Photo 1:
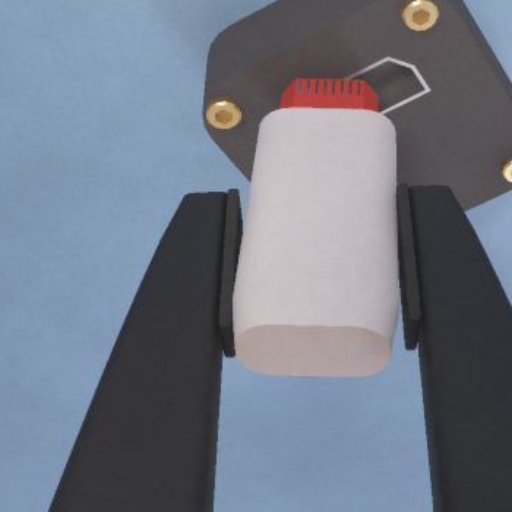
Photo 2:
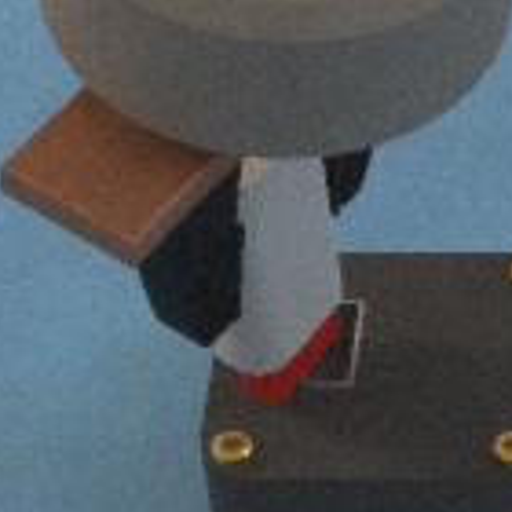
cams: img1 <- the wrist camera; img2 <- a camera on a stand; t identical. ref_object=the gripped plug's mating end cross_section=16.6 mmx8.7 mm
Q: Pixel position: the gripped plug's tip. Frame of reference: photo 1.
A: [330, 97]

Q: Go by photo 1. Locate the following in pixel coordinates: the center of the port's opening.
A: [370, 93]

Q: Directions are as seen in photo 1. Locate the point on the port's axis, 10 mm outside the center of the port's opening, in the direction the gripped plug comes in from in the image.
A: [376, 130]

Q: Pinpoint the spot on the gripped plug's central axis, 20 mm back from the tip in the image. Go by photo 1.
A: [324, 184]

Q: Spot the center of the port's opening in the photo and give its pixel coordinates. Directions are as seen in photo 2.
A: [323, 343]

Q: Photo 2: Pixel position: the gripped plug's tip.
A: [286, 358]

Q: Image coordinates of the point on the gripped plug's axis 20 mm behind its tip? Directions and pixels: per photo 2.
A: [270, 271]

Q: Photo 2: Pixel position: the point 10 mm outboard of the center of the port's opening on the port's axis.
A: [316, 294]

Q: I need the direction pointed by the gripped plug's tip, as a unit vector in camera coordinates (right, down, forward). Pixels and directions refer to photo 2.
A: [0.07, 0.66, 0.75]

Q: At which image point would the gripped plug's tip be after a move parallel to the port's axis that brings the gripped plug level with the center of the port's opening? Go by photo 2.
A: [287, 369]

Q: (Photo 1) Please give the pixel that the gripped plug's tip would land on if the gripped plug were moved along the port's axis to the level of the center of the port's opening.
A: [329, 89]

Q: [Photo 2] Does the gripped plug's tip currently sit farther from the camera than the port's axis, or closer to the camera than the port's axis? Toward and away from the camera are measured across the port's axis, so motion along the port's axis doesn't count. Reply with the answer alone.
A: Closer

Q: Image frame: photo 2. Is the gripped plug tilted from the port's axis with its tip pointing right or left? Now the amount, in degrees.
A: 1° right

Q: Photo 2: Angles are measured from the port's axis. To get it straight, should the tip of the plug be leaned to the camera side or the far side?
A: Lean it 7° to the camera side.

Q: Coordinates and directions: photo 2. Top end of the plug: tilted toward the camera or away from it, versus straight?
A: Toward

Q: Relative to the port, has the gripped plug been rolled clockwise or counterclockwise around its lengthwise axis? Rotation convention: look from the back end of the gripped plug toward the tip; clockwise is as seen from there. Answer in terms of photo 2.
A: Clockwise

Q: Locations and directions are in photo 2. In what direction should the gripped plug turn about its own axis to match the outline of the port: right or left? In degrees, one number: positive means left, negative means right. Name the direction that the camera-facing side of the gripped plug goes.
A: -30
